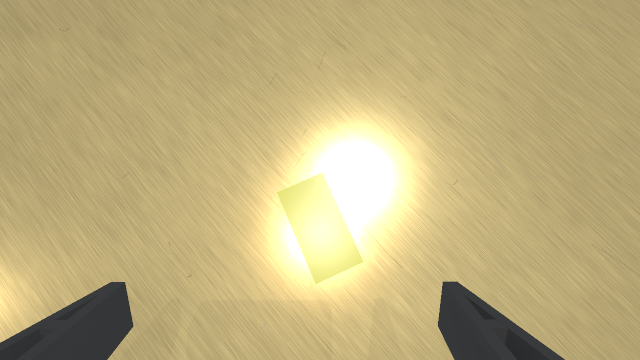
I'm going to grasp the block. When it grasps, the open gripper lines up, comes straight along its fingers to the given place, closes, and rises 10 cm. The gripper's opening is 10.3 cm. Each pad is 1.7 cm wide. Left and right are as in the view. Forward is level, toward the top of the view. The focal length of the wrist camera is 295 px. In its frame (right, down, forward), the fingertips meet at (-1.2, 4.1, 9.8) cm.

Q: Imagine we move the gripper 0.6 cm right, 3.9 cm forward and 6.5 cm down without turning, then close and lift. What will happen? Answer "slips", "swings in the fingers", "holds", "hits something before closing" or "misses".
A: holds

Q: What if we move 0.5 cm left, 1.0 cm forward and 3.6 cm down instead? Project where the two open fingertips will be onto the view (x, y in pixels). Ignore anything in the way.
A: (172, 264) and (397, 263)

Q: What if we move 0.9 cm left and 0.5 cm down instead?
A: (110, 301) and (407, 301)
